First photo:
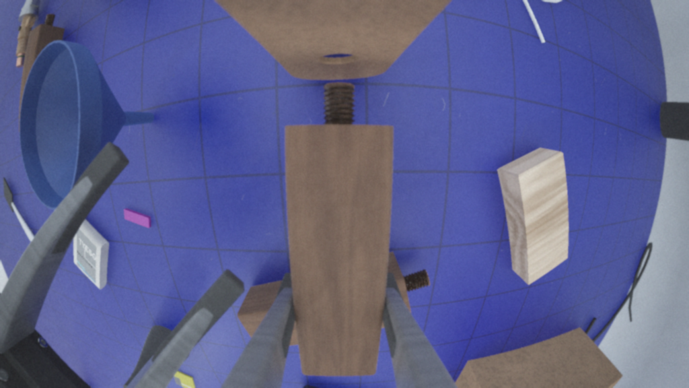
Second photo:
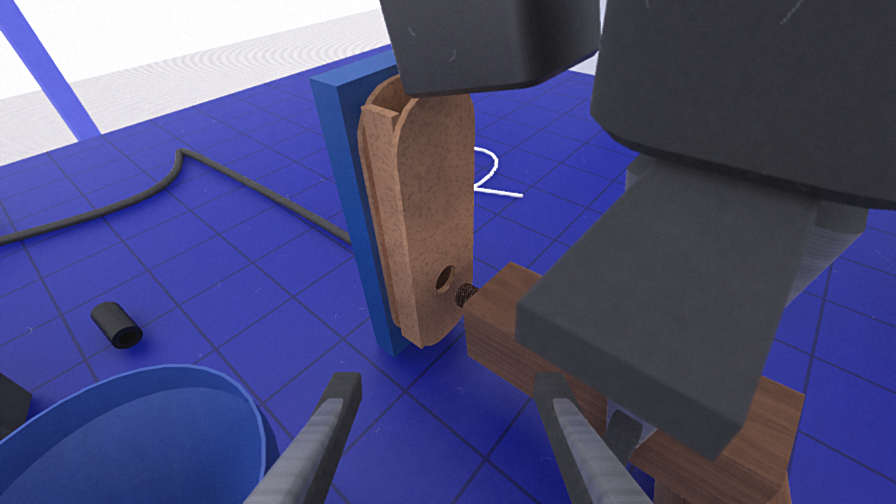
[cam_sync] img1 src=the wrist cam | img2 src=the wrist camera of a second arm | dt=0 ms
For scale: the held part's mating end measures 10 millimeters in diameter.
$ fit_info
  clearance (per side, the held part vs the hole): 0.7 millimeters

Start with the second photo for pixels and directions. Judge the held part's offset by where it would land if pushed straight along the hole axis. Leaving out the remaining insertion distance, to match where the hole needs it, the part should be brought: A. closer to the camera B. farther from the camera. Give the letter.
A
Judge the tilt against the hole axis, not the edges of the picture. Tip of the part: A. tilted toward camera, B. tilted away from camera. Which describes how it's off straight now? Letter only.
B
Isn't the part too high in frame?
No
